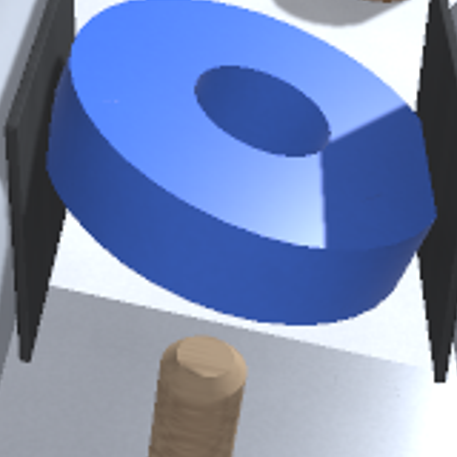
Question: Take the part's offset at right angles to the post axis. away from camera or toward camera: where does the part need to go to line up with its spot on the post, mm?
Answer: toward camera, 3 mm
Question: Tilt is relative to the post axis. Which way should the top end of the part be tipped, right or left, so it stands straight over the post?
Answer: It should be tipped left.
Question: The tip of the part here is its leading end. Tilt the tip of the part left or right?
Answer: Right
